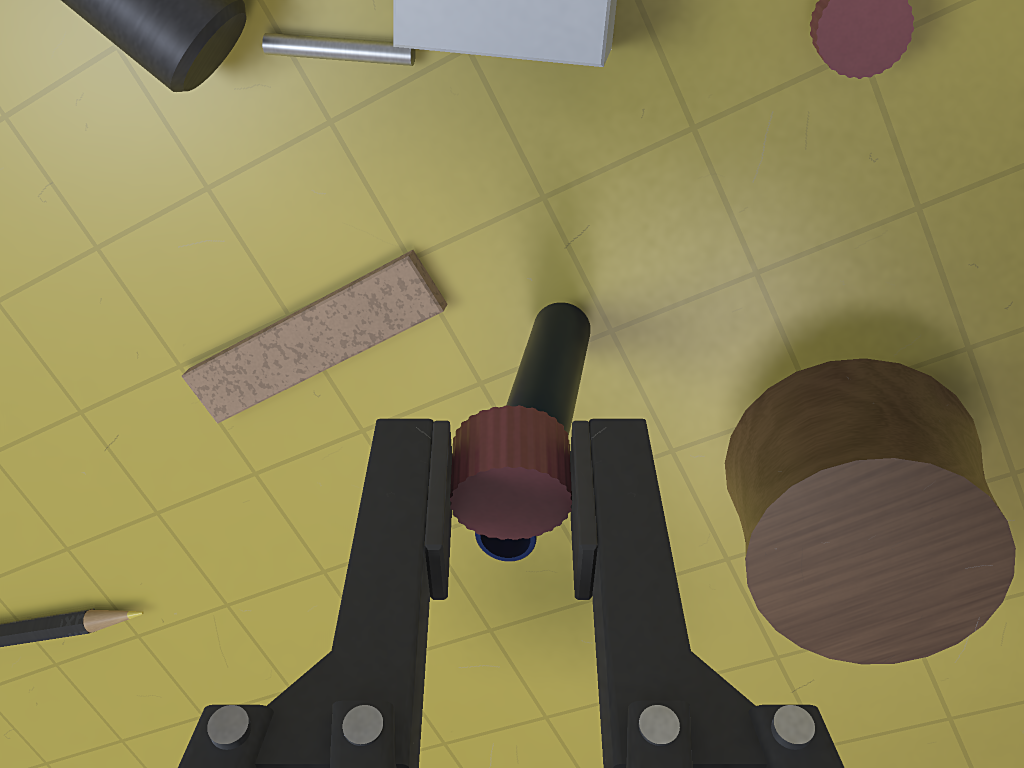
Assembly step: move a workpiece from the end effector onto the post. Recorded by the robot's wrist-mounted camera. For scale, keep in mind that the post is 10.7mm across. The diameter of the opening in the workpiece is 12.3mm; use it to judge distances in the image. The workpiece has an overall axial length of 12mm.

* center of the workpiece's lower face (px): (511, 444)
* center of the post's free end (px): (505, 537)
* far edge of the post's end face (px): (498, 560)
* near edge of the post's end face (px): (512, 513)
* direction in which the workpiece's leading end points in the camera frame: [0.00, -0.73, 0.68]
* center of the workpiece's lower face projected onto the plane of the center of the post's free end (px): (515, 428)
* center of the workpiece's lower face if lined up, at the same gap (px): (500, 554)
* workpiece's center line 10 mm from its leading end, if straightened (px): (500, 479)
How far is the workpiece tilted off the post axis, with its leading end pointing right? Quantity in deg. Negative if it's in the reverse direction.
-12.8
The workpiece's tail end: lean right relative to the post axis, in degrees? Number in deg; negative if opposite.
12.8
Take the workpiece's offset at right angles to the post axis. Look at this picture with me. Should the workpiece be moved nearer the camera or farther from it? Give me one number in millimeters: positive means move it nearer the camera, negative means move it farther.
-21.6 mm
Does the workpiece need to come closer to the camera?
No.
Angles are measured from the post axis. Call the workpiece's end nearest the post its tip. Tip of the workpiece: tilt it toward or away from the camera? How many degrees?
Away, 16.9°
